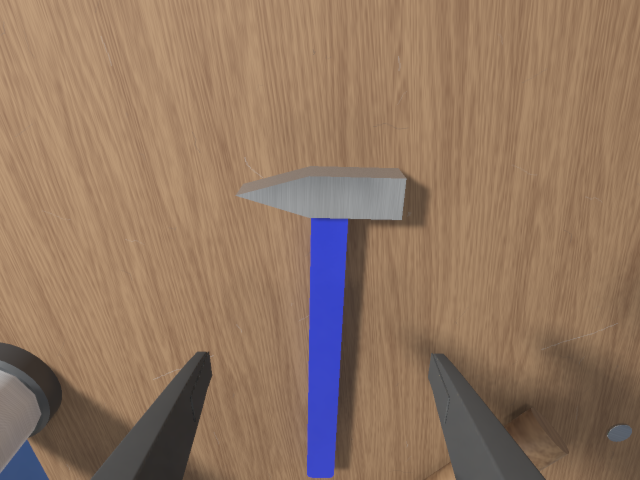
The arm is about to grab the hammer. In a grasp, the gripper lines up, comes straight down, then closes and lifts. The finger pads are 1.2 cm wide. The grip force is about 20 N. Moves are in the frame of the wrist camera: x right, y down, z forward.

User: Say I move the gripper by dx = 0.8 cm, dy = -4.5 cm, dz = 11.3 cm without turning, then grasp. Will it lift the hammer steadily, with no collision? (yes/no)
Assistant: yes

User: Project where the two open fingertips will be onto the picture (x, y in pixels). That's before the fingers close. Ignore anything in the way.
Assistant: [268, 244] and [394, 245]

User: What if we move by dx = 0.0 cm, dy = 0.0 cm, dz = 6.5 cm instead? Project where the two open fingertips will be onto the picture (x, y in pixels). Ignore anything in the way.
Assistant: [243, 327] and [397, 328]

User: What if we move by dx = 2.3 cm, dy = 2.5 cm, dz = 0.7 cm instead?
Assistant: [272, 420] and [481, 422]
